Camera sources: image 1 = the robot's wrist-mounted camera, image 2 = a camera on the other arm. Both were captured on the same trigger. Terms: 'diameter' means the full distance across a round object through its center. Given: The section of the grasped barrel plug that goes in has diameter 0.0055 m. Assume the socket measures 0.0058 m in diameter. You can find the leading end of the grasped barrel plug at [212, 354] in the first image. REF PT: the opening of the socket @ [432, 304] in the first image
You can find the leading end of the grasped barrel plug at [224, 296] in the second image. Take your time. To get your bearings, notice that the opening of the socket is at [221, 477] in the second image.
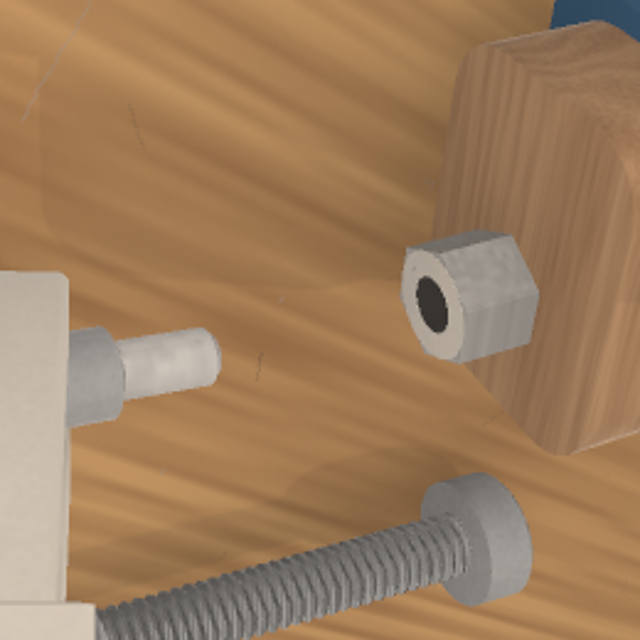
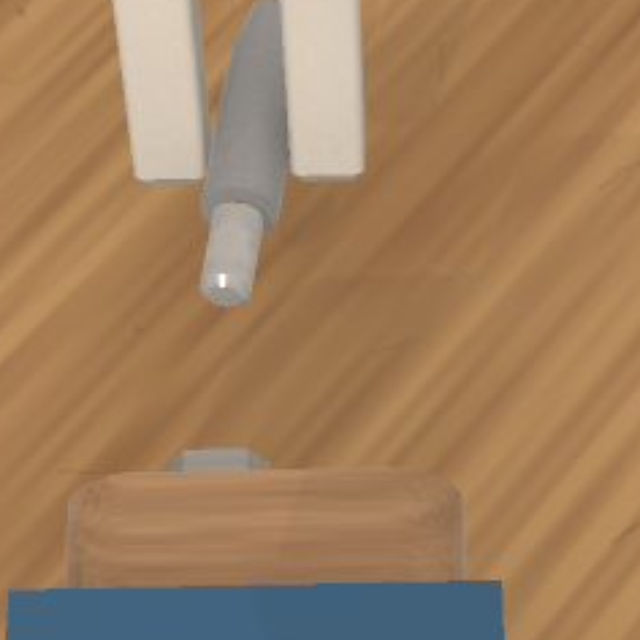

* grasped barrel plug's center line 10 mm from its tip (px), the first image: [115, 371]
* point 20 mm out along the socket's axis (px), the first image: [250, 354]
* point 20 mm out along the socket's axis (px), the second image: [226, 311]
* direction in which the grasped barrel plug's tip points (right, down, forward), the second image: [-0.12, 0.91, -0.40]
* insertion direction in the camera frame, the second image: [0.00, 0.91, -0.41]
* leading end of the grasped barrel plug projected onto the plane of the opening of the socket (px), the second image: [218, 486]
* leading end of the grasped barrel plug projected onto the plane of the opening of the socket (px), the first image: [421, 297]
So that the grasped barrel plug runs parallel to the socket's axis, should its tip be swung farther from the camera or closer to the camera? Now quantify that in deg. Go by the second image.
1° closer
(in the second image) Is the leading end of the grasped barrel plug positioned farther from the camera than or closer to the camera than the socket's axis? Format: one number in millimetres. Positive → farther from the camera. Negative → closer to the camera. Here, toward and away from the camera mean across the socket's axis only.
2
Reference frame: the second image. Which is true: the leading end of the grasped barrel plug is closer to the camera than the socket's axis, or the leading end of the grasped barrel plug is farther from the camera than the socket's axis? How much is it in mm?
2 mm farther
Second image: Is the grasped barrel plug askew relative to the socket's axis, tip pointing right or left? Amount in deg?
7° left
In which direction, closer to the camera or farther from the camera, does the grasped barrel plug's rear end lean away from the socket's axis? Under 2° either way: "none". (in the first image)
closer
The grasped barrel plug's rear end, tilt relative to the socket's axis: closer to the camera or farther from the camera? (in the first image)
closer
